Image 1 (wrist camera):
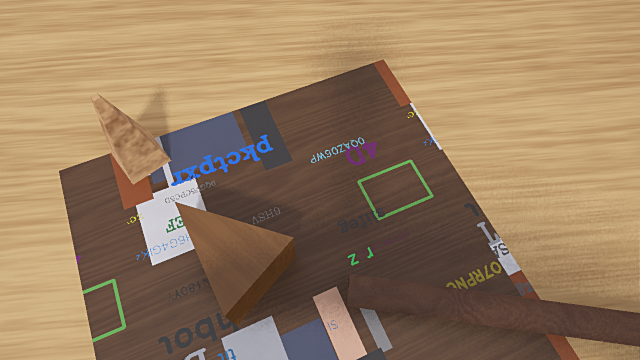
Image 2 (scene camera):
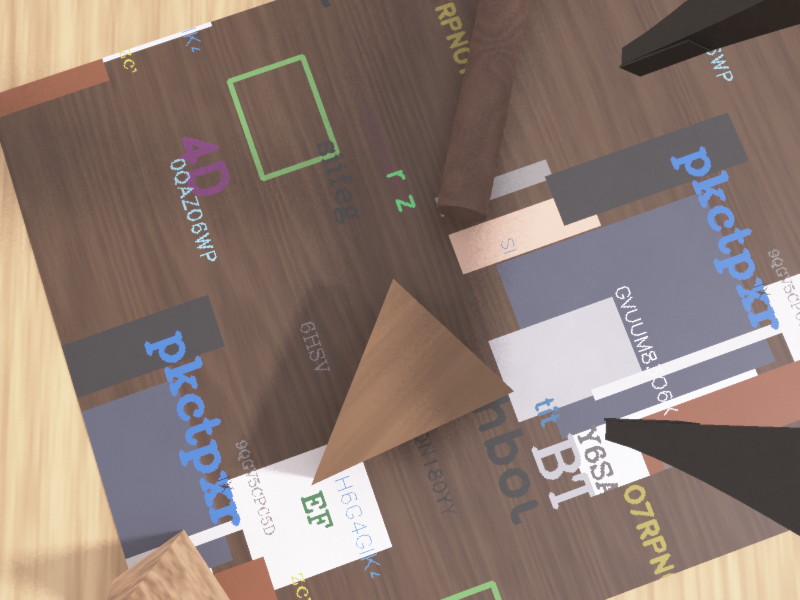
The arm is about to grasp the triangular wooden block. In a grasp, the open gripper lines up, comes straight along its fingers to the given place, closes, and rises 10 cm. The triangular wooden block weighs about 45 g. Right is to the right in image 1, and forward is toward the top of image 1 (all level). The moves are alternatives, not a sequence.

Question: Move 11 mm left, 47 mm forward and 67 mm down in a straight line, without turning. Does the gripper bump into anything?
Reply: Yes

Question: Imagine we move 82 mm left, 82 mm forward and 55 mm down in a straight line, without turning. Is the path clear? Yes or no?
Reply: No

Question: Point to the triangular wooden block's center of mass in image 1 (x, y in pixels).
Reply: (236, 259)
